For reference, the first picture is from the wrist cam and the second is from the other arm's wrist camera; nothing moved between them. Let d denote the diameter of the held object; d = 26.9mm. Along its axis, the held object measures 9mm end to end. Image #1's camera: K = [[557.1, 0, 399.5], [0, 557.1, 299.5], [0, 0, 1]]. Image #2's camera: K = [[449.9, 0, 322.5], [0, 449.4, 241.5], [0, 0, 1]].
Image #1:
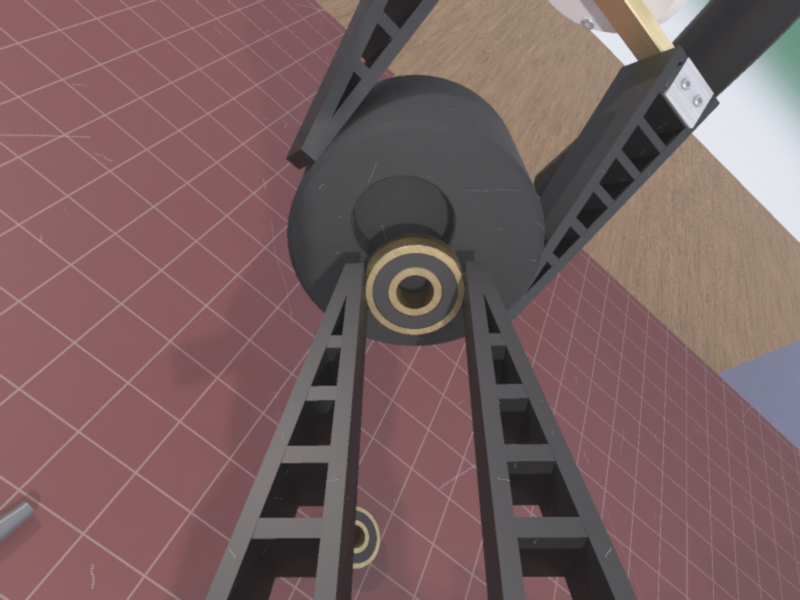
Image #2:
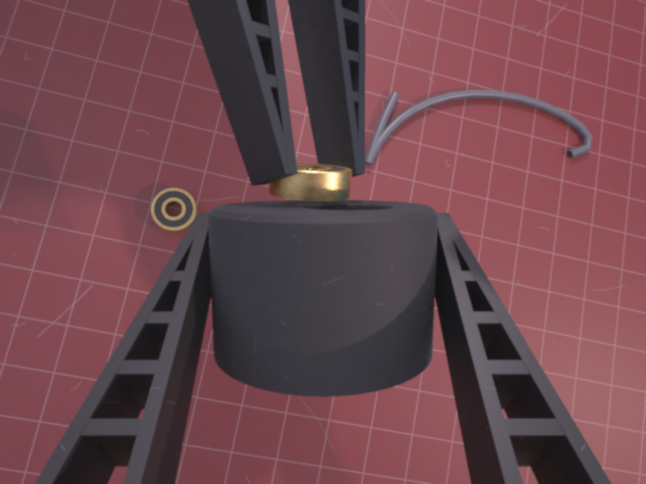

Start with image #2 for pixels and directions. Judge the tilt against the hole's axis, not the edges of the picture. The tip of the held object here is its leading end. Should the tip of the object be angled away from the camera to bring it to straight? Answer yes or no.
no

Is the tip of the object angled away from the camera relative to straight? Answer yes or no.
yes

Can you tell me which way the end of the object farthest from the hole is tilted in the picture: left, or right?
Right

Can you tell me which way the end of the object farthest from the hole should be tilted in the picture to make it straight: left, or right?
Left

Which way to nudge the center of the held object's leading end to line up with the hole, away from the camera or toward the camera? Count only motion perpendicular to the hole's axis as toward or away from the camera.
toward

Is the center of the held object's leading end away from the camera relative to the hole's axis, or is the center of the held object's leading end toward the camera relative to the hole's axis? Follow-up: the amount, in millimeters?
away, 8.1 mm

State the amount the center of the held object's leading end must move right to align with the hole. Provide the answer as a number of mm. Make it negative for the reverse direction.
+12.4

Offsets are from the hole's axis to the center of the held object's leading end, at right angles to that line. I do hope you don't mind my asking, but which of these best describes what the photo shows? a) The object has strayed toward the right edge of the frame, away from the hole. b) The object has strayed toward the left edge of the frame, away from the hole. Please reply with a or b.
b
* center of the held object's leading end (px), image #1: (413, 277)
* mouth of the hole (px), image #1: (403, 225)
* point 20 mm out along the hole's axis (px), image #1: (402, 263)
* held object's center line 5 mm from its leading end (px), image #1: (414, 285)
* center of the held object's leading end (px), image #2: (309, 194)
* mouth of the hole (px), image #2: (347, 206)
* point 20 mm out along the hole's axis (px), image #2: (348, 141)
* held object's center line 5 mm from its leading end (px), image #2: (310, 179)
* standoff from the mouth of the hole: 3.5 mm
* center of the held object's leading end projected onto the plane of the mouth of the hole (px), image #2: (309, 204)
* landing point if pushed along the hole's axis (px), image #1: (413, 271)
